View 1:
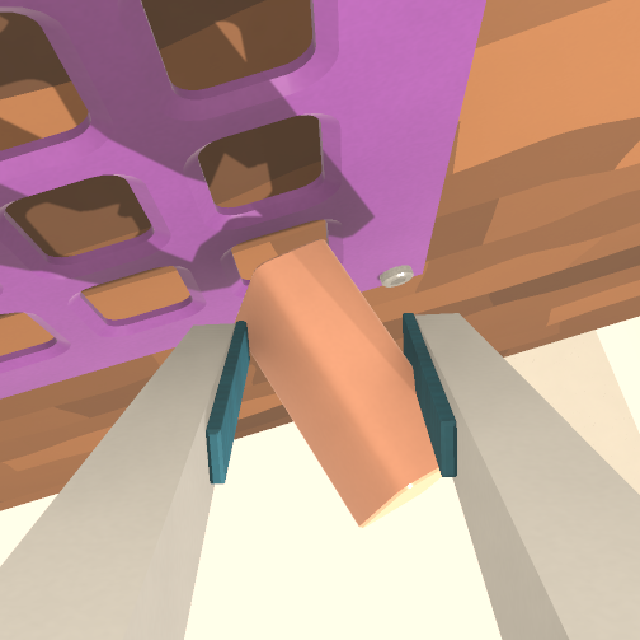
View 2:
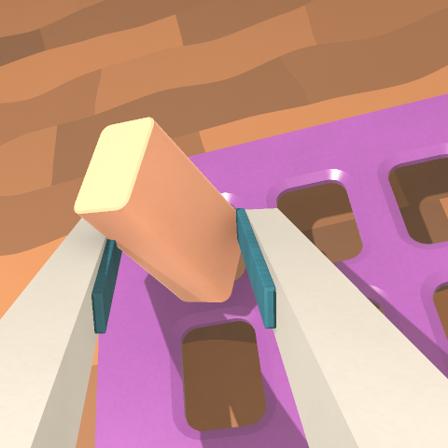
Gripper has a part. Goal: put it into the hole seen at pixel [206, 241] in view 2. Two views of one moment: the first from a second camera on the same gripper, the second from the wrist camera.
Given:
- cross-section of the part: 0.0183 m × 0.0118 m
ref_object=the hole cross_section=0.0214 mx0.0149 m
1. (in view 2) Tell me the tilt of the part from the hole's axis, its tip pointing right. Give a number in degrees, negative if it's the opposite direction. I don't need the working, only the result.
+15

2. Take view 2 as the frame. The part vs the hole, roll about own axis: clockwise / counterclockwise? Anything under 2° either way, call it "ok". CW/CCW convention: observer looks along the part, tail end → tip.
clockwise

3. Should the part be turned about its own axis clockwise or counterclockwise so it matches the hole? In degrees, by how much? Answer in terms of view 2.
21° counterclockwise

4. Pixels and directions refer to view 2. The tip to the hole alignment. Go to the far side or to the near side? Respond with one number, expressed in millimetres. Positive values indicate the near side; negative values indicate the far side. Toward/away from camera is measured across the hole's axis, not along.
-10.5

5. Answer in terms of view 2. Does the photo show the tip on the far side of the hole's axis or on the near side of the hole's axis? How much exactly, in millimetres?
10.5 mm to the near side

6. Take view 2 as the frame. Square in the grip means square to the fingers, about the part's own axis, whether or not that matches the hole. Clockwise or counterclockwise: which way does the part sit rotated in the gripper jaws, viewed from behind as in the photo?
Clockwise

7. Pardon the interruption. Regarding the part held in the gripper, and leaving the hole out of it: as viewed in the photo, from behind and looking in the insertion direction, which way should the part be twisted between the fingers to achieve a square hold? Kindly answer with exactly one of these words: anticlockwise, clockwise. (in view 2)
anticlockwise
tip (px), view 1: [276, 283]
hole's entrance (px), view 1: [284, 261]
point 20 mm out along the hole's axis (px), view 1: [322, 382]
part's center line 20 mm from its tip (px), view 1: [353, 400]
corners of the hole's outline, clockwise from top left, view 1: [230, 250], [329, 221], [332, 271], [246, 296]
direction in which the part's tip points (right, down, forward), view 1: [-0.51, -0.79, 0.34]
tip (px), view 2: [213, 260]
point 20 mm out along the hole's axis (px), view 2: [181, 181]
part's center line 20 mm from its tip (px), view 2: [159, 208]
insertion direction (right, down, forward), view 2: [0.34, 0.63, 0.70]
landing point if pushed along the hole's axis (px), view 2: [221, 278]
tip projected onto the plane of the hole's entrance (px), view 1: [264, 242]
